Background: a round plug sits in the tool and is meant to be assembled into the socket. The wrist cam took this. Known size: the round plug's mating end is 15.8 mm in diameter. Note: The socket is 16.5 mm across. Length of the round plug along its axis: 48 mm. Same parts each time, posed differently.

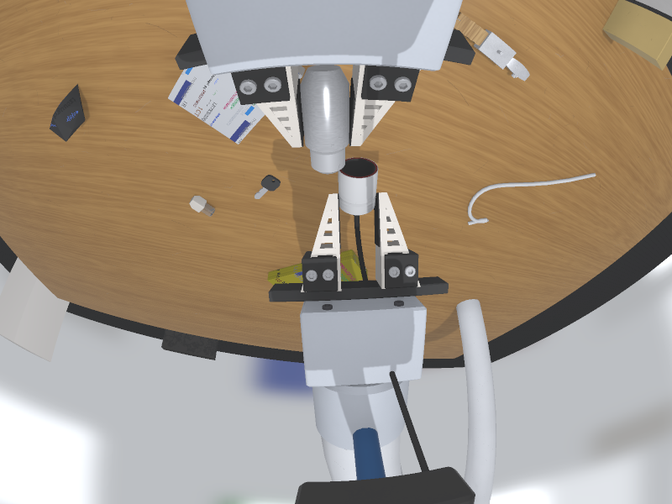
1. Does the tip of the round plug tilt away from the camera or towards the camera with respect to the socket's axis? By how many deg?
away, 1°
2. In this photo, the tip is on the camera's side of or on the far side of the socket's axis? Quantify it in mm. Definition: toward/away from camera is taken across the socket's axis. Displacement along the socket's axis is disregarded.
camera's side, 1 mm
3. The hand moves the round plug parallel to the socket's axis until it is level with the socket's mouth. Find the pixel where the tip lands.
(328, 168)
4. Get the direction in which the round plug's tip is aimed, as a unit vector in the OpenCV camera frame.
[0.02, 0.64, 0.77]
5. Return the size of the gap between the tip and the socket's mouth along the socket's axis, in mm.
0 mm

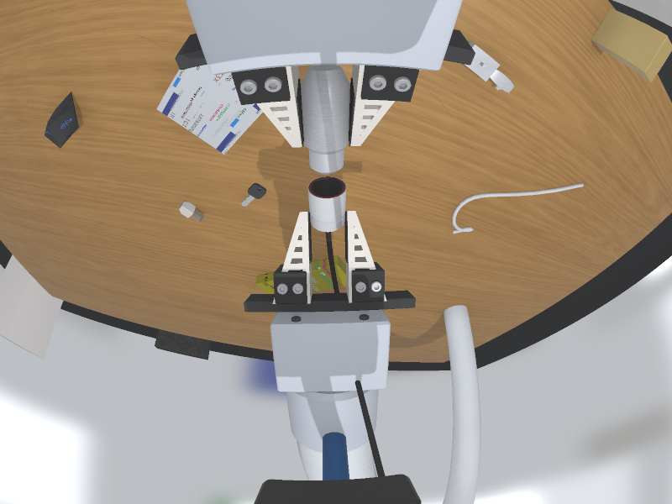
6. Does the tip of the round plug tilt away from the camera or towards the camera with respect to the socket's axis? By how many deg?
0°
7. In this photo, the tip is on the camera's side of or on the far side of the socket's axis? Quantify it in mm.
0 mm
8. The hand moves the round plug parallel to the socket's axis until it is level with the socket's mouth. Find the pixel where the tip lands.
(327, 186)
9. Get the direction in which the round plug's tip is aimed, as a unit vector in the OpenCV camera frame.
[0.00, 0.66, 0.75]
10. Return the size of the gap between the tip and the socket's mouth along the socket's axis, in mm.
11 mm

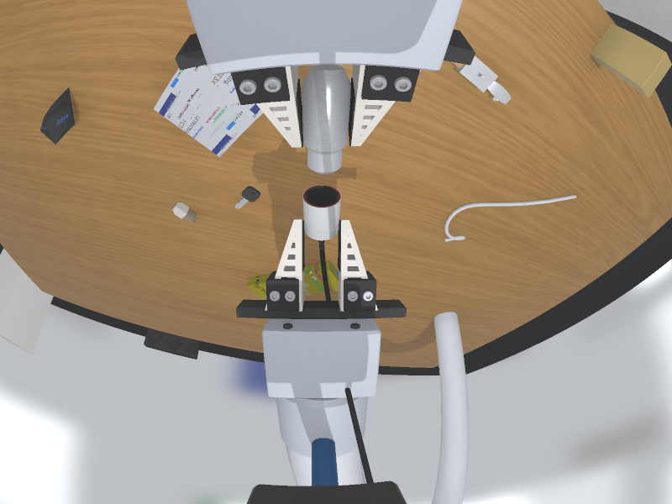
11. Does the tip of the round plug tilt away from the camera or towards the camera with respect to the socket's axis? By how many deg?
0°
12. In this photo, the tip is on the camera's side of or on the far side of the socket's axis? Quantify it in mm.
far side, 2 mm
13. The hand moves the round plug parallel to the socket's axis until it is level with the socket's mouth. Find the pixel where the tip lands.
(323, 193)
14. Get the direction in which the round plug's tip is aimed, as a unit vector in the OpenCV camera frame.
[-0.04, 0.67, 0.74]
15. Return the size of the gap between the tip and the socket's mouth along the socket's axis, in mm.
15 mm

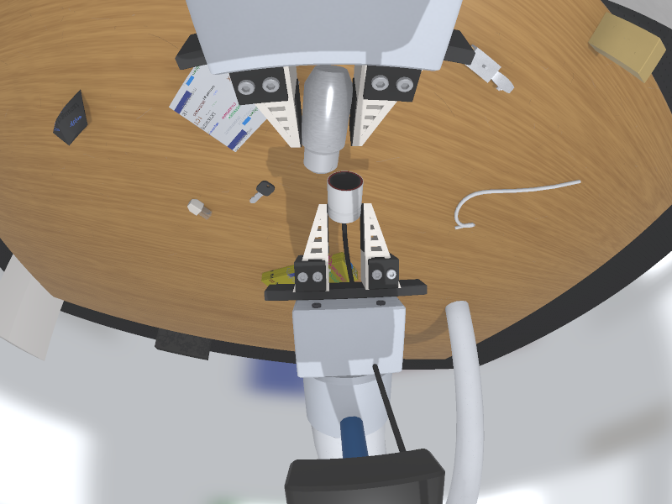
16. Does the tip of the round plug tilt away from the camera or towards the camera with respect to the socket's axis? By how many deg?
away, 2°
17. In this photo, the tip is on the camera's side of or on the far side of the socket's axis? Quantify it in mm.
camera's side, 9 mm
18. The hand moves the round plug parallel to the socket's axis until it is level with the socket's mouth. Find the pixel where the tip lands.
(321, 191)
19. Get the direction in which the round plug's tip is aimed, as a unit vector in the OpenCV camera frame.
[-0.12, 0.63, 0.77]
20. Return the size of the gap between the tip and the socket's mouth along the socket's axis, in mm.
14 mm

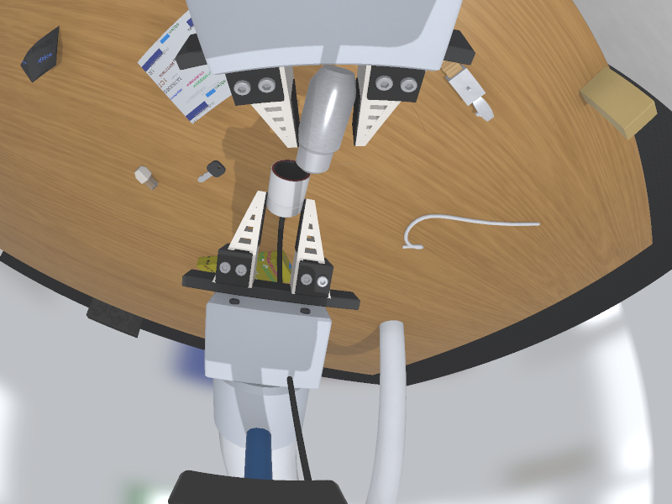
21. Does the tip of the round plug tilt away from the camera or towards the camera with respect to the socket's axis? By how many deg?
0°
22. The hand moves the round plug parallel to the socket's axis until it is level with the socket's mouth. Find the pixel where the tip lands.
(309, 173)
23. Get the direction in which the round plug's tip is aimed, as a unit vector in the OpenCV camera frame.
[-0.26, 0.65, 0.72]
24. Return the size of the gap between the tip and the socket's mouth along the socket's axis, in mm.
4 mm

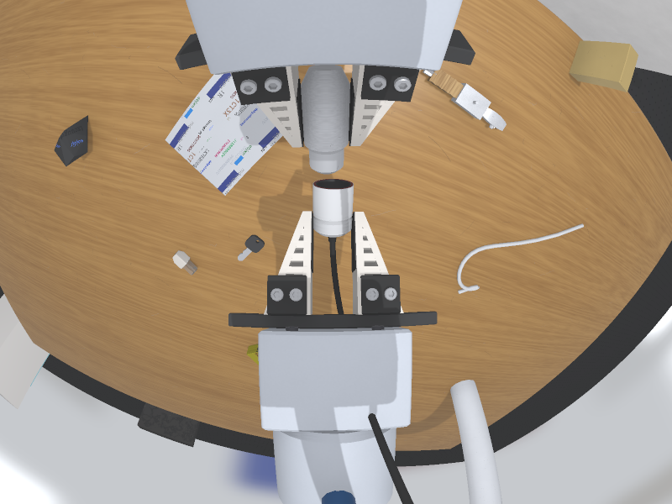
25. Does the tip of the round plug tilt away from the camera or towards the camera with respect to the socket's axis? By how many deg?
away, 20°
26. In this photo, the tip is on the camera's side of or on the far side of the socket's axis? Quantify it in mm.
far side, 4 mm
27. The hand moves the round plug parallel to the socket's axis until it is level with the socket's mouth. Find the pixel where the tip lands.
(326, 181)
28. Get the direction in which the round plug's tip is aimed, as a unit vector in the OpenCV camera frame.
[0.00, 0.66, 0.75]
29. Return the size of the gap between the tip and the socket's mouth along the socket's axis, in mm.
7 mm

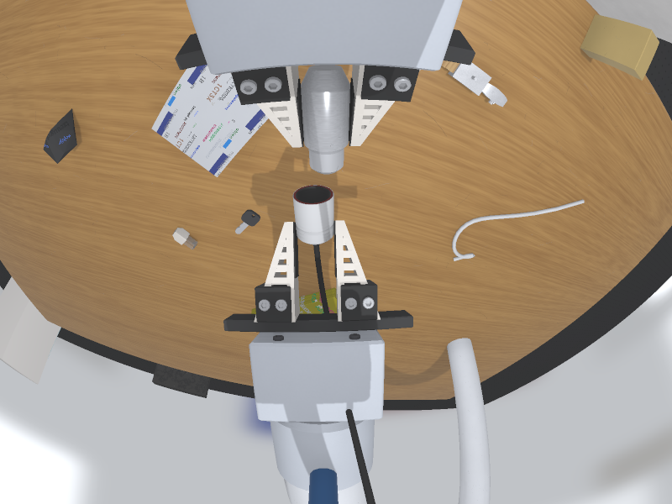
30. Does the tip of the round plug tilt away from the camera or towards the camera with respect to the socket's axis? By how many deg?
away, 8°
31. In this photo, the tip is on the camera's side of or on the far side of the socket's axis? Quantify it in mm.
far side, 8 mm
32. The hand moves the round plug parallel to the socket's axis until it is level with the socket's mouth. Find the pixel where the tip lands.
(327, 186)
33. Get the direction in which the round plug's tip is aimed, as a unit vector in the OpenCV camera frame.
[0.00, 0.66, 0.75]
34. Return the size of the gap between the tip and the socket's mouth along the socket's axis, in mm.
10 mm

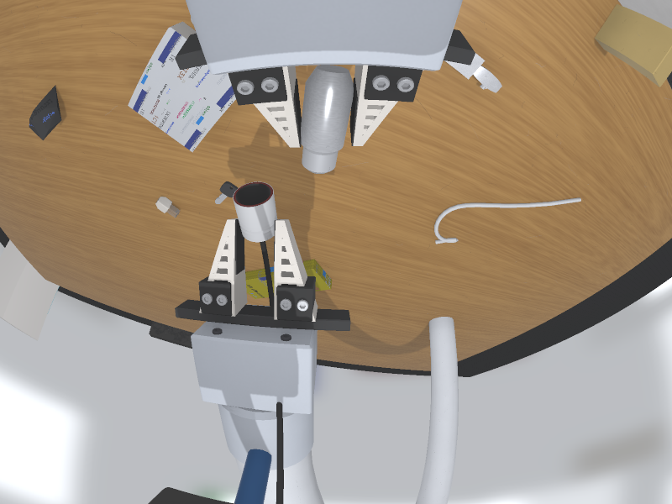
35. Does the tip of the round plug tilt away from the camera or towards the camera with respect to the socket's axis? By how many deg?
away, 2°
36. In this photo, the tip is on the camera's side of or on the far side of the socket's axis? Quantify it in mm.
far side, 9 mm
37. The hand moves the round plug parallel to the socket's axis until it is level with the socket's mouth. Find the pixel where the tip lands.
(318, 176)
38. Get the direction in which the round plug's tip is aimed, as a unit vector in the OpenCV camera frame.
[-0.15, 0.63, 0.76]
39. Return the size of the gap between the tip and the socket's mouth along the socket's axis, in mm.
5 mm
